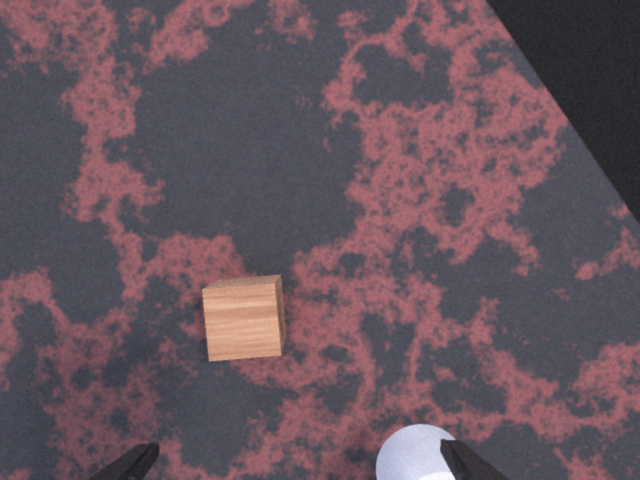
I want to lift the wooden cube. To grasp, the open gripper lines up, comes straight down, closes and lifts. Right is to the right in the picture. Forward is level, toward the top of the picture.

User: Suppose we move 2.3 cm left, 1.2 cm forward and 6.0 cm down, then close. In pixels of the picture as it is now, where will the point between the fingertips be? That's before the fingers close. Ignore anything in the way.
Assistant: [254, 351]

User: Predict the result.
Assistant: A finger catches its edge, and pushes it aside.

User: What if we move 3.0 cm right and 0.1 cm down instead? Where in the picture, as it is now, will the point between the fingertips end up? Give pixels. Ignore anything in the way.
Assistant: [396, 444]

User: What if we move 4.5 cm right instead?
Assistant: [447, 446]
